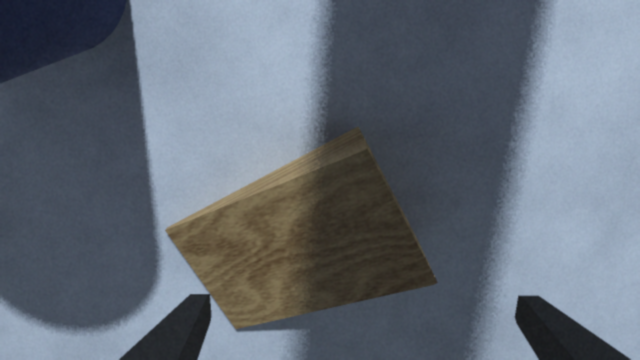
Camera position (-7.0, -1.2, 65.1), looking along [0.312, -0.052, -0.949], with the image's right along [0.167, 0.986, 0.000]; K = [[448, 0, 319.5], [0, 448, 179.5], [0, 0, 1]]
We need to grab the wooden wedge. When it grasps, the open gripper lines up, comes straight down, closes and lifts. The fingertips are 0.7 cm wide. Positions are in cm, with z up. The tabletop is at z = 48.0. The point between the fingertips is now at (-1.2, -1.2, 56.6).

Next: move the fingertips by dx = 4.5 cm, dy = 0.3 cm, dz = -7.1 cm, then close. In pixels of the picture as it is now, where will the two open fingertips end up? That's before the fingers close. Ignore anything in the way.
(285, 295) and (452, 296)

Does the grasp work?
No.
